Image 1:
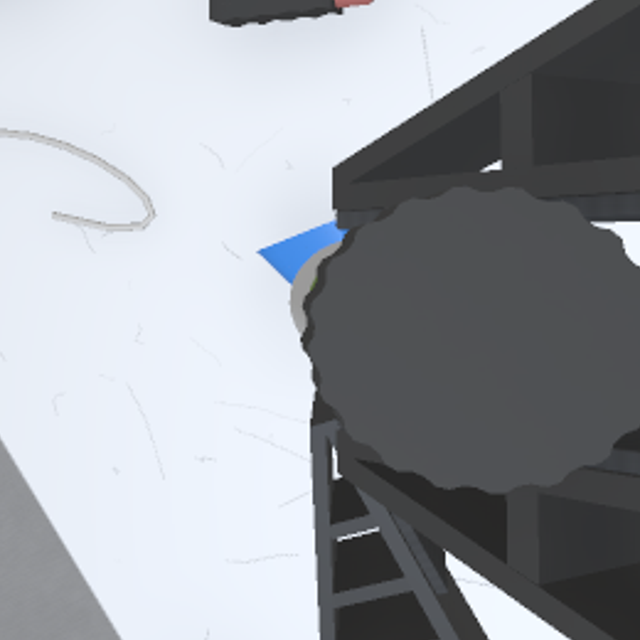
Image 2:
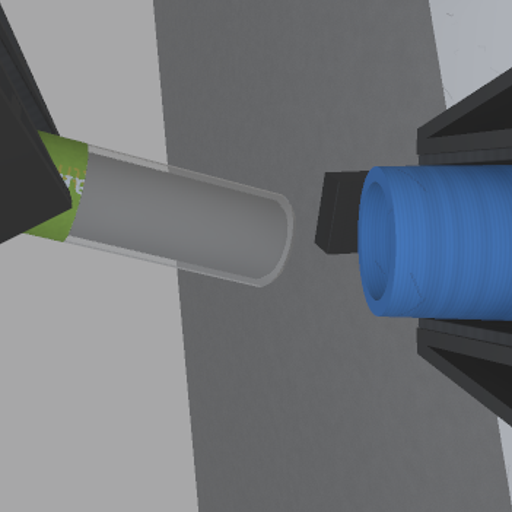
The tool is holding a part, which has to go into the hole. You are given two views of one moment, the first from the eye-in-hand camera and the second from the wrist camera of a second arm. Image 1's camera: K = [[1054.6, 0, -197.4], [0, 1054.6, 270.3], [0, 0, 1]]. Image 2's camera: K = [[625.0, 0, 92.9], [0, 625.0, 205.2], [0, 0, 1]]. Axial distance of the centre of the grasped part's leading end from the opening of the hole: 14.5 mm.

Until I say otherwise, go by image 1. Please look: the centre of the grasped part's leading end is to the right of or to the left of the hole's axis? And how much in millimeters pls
Left, 2.5 mm

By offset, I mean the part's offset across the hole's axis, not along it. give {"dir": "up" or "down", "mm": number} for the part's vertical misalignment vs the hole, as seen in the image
{"dir": "up", "mm": 8.4}

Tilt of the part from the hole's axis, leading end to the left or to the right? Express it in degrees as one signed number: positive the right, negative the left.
-18

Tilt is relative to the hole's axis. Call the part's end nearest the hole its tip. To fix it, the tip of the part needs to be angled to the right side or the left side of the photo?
It needs to be angled to the right side.

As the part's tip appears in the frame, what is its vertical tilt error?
Tip tilted up

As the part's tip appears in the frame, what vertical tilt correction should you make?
Tip tilted down
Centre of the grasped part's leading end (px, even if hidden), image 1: (358, 301)
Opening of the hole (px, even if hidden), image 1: (420, 380)
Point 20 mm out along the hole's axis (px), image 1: (378, 353)
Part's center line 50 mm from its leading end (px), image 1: (422, 322)
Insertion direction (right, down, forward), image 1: [0.67, 0.24, 0.71]
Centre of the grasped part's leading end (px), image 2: (272, 241)
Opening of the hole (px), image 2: (374, 240)
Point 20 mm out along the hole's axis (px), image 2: (241, 239)
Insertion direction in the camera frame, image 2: [0.98, 0.00, -0.19]
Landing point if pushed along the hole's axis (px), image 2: (361, 242)
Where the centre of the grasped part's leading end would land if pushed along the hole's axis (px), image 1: (389, 324)

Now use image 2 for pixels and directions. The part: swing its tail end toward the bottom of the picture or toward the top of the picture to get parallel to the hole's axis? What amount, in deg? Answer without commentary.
Down, 12 deg

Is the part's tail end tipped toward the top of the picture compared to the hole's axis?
Yes
